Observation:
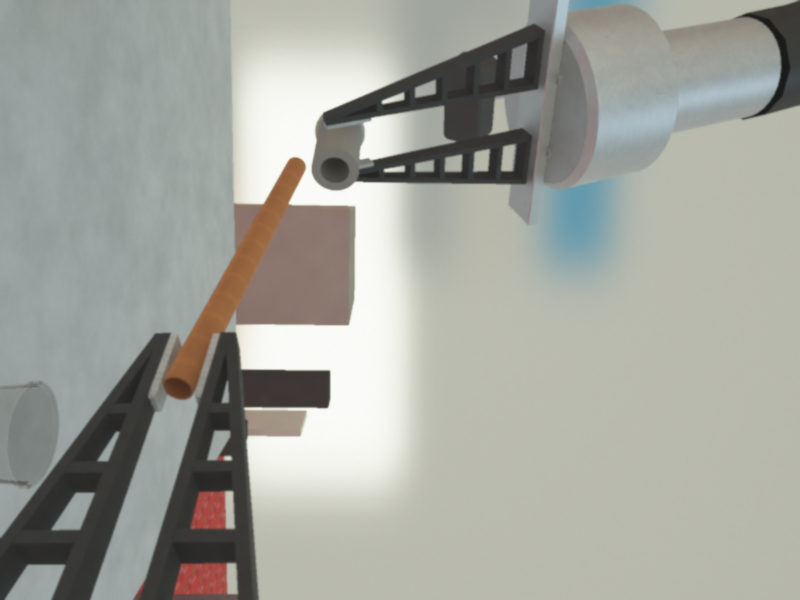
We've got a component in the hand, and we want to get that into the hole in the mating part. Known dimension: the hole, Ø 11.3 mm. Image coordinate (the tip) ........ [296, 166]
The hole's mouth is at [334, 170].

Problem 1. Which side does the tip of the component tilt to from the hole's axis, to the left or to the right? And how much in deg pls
Right, 7°
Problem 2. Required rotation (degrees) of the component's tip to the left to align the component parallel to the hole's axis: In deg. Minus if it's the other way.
7
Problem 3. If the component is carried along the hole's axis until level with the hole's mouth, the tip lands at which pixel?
[305, 126]
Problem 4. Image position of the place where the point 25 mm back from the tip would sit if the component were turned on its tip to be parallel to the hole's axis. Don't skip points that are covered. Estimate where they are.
[287, 206]
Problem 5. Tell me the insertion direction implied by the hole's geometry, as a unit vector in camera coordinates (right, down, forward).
[0.00, -0.64, 0.77]
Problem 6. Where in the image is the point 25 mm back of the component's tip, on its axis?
[277, 201]
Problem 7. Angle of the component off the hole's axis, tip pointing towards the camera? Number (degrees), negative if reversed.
-2
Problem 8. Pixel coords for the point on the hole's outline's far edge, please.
[332, 182]
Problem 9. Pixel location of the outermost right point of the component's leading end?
[306, 168]
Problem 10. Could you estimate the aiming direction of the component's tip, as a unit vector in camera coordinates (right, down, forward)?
[0.12, -0.59, 0.80]
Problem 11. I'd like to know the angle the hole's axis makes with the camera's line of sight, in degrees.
30°
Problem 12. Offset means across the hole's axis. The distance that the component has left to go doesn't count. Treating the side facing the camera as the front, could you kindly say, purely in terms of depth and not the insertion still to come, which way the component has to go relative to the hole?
Toward the back
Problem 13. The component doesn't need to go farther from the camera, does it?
Yes, it does.
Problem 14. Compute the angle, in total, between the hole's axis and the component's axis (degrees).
7°
